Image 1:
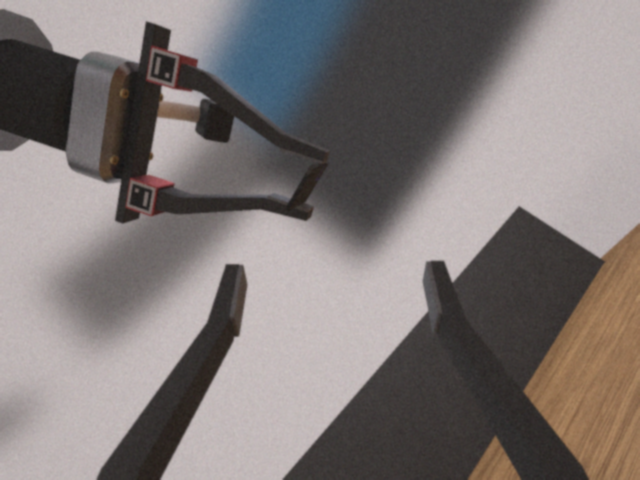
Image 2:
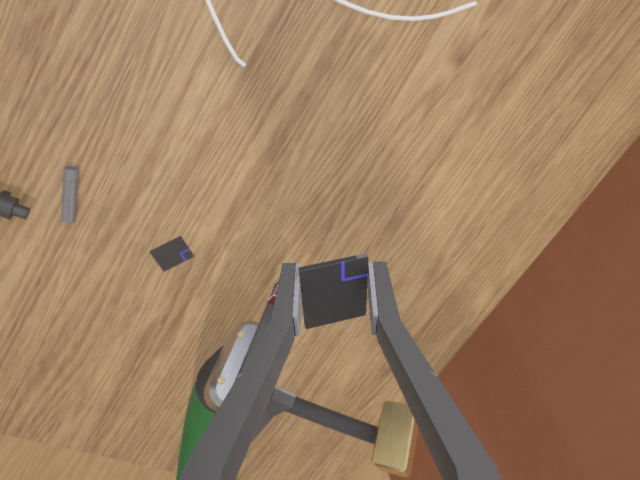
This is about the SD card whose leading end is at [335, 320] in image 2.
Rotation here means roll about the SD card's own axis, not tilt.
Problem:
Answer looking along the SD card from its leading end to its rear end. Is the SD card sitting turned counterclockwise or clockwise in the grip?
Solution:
clockwise
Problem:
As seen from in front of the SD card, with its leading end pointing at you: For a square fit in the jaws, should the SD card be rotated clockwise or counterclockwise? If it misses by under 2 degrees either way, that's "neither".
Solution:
counterclockwise
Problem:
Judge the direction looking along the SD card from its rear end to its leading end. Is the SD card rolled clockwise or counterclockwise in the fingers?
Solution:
counterclockwise
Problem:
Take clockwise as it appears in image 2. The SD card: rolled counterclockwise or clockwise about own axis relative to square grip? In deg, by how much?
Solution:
counterclockwise, 15.0 degrees
